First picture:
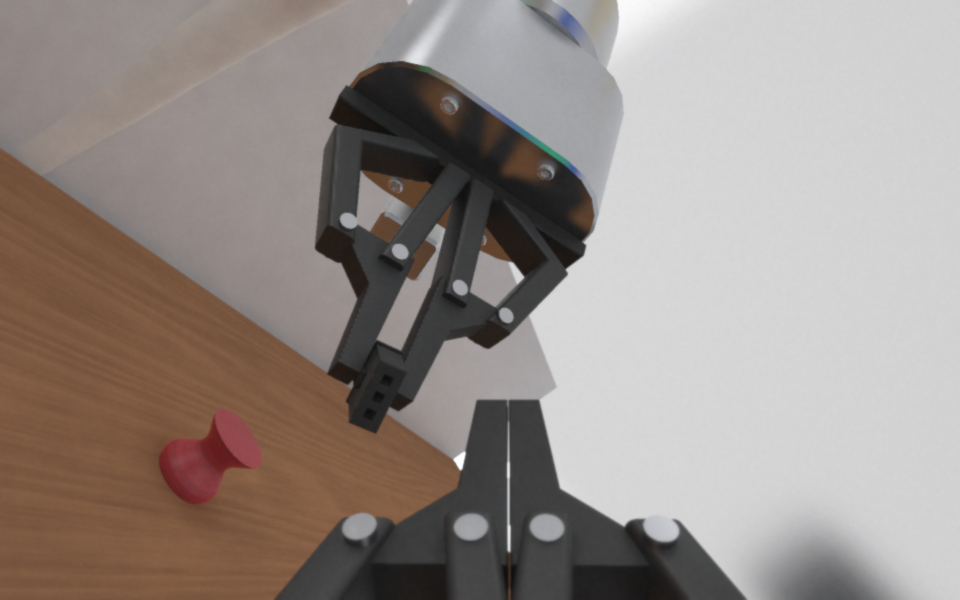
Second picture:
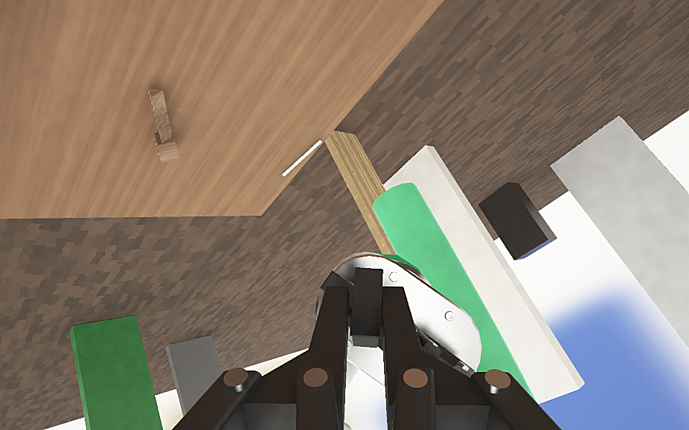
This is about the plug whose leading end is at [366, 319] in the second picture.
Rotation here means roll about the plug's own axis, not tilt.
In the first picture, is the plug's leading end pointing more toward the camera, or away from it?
toward
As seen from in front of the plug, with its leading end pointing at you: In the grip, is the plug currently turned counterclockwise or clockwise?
counterclockwise
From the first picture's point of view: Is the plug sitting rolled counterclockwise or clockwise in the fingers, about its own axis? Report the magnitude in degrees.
counterclockwise, 4°
